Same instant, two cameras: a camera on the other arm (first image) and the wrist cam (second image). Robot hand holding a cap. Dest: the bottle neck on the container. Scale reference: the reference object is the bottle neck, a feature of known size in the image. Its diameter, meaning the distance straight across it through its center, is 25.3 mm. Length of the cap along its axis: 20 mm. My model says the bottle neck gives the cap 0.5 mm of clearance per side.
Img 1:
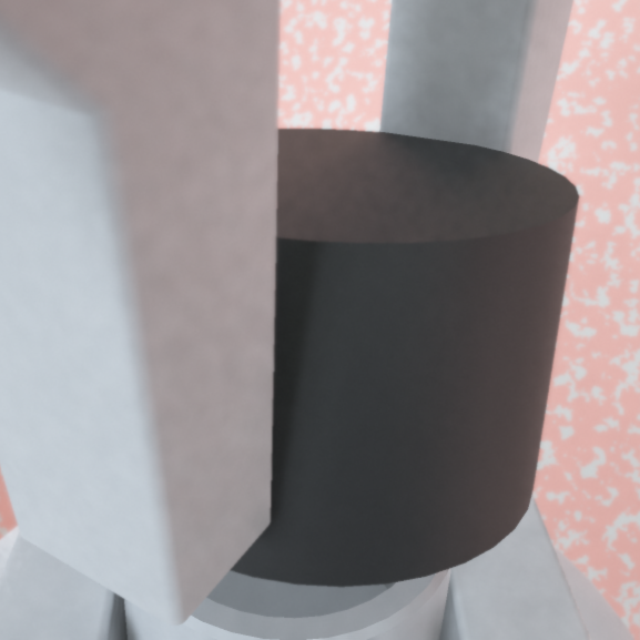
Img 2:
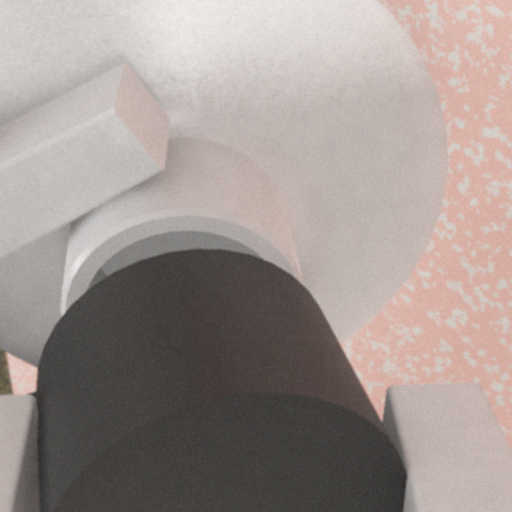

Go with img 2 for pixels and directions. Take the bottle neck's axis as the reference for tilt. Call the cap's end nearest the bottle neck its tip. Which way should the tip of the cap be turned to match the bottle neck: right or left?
Right
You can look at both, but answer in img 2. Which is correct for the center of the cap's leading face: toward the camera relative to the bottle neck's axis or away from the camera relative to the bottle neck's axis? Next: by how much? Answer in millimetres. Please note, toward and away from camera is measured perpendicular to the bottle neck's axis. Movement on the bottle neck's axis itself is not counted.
Away, 2 mm
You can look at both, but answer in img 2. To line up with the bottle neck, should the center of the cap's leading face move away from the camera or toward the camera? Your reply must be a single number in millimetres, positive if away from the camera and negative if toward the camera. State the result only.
-2
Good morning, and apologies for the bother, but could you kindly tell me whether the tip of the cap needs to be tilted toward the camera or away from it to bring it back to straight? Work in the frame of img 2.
Toward
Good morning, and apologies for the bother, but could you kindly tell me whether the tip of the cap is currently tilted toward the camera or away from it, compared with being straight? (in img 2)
Away
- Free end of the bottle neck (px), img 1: (287, 506)
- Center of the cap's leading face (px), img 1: (319, 452)
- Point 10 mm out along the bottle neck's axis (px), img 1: (291, 399)
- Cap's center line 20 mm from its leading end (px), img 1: (334, 174)
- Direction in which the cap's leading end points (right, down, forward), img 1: [-0.03, 0.93, 0.37]
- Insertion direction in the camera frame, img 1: [-0.03, 0.86, 0.51]
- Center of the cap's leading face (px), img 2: (187, 375)
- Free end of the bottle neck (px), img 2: (184, 313)
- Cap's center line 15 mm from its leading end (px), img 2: (219, 490)
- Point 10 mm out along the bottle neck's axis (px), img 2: (188, 383)
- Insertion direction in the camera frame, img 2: [-0.07, -0.53, 0.84]
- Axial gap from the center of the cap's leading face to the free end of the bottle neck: 6 mm
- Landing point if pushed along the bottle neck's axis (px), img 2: (185, 331)
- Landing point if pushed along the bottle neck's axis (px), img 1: (315, 519)
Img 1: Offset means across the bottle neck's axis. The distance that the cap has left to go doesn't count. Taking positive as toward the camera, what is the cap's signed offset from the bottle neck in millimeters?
+1 mm
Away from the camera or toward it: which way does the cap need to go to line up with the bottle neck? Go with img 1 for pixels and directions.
away
